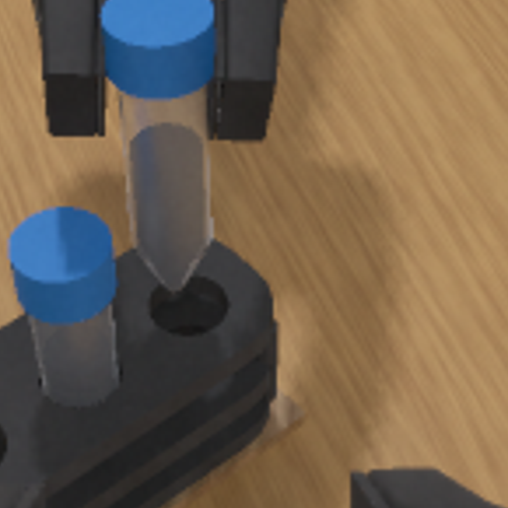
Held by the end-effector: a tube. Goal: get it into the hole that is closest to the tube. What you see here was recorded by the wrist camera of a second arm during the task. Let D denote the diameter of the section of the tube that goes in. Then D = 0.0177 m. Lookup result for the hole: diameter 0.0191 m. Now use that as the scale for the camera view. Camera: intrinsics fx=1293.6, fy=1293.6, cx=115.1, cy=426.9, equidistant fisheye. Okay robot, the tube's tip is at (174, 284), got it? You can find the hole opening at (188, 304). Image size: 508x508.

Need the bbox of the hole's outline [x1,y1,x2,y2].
[147, 274, 228, 335]
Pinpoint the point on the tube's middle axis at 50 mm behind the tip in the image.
(164, 118)
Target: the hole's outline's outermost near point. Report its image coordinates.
(190, 335)
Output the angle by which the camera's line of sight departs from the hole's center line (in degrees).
41 degrees
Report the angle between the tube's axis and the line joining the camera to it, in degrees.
42 degrees
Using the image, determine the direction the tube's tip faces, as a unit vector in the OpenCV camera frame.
[0.07, 0.58, 0.81]
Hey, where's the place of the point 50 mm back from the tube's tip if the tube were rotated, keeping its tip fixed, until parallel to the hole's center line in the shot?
(164, 118)
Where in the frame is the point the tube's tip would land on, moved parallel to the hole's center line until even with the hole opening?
(175, 311)
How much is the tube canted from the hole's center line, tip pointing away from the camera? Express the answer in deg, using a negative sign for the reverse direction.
0
